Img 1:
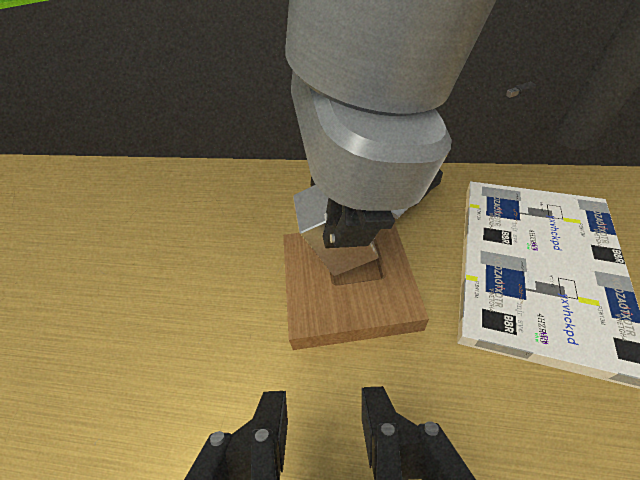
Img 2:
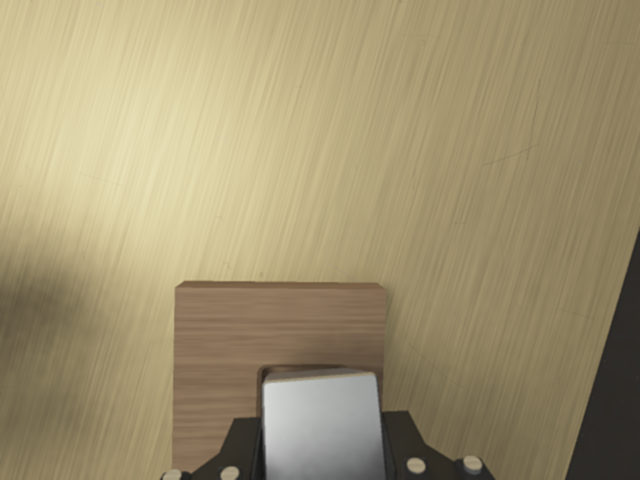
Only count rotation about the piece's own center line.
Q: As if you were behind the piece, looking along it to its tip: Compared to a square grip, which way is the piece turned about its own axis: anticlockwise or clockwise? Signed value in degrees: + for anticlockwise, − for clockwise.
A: 2
